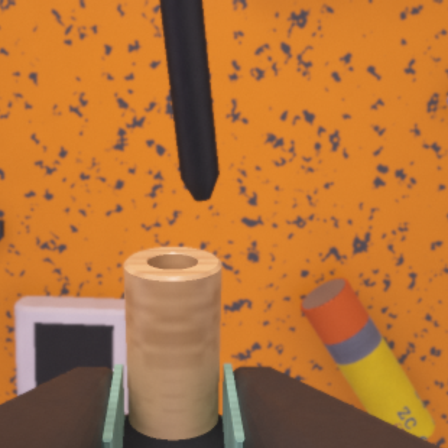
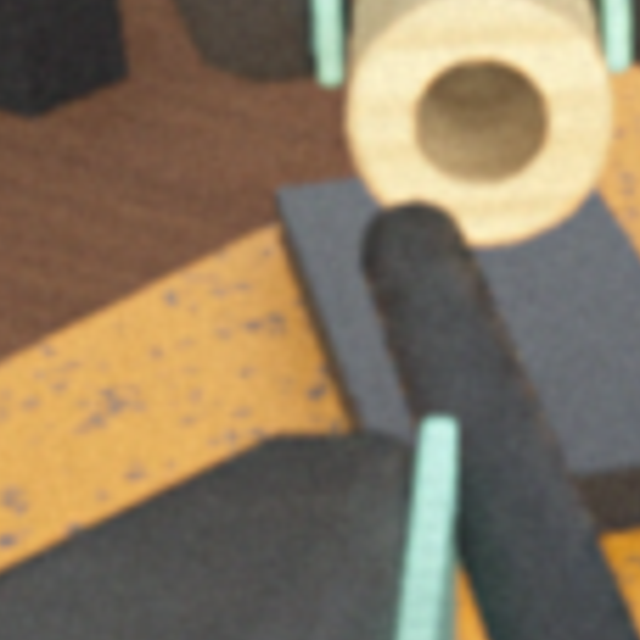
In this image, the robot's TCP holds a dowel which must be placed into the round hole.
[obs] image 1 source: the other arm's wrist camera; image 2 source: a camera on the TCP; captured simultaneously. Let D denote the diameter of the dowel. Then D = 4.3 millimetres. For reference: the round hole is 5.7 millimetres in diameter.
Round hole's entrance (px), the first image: [172, 260]
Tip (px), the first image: [202, 199]
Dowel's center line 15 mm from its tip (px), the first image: [187, 56]
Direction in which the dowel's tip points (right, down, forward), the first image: [0.12, 0.90, 0.42]
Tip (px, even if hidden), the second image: [404, 229]
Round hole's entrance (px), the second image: [481, 123]
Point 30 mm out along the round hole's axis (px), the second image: [506, 395]
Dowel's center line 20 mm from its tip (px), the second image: [476, 416]
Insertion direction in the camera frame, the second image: [-0.05, -0.37, 0.93]
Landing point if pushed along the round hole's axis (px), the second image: [404, 179]
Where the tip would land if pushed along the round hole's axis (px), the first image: [201, 254]
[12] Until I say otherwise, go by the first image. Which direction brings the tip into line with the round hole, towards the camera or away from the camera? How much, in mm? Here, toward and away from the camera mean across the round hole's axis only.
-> 2 mm towards
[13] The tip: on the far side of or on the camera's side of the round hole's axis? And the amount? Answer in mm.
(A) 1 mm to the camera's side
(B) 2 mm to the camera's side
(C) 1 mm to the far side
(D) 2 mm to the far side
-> D
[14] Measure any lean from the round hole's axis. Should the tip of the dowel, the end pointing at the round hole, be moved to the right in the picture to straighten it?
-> No
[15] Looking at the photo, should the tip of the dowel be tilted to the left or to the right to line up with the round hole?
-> To the left.
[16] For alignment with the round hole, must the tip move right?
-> No
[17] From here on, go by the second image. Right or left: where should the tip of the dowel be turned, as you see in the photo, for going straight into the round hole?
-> right
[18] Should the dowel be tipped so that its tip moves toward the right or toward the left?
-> Its tip should move toward the right.
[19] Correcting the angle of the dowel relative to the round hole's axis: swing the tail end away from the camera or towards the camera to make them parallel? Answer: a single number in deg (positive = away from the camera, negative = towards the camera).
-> 0.1
